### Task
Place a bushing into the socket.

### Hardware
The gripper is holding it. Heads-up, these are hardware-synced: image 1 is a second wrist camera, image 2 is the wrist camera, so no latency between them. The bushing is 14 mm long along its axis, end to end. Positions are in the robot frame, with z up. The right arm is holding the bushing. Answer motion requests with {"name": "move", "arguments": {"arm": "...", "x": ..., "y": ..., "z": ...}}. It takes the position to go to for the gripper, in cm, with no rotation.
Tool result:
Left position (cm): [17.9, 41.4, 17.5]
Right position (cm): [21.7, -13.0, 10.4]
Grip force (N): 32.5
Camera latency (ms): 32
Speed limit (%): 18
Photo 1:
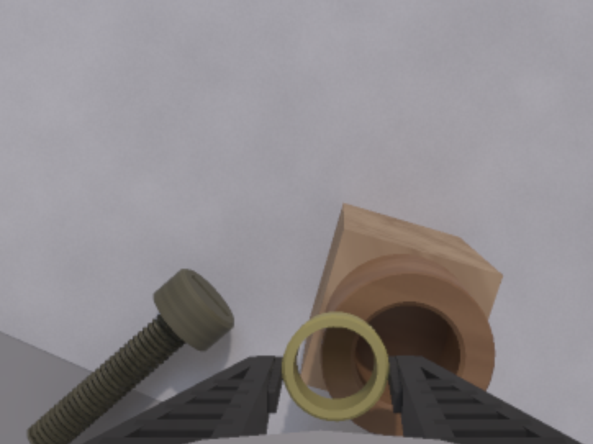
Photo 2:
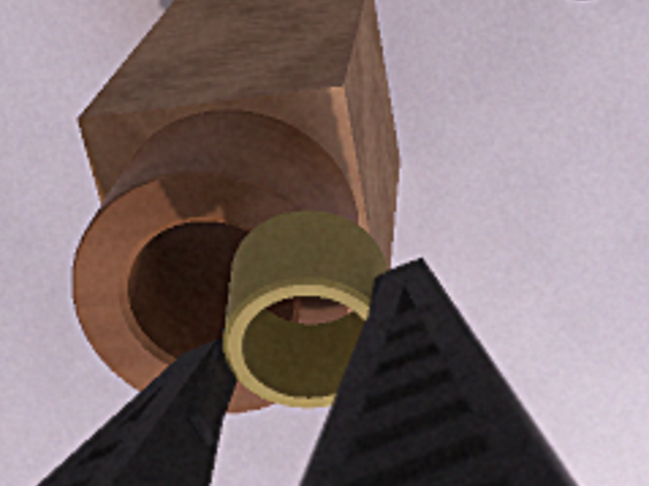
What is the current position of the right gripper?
[21.7, -13.0, 10.4]
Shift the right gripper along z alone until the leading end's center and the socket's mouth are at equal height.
{"name": "move", "arguments": {"arm": "right", "x": 21.7, "y": -13.0, "z": 10.0}}
